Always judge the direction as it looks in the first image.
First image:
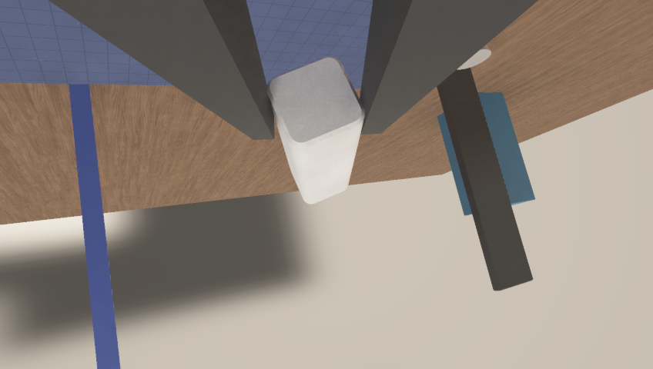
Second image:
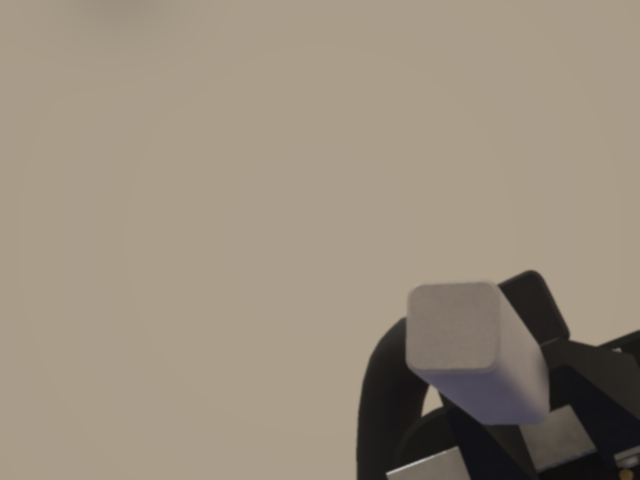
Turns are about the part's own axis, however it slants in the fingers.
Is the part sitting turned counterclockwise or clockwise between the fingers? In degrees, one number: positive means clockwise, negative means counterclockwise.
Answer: -21

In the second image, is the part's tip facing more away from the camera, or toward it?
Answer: toward
